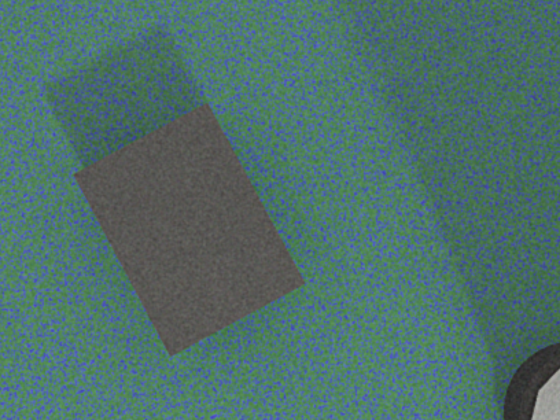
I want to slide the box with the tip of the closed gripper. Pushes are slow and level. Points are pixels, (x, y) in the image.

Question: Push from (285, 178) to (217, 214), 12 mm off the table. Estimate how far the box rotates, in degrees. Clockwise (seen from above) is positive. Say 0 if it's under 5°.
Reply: 0
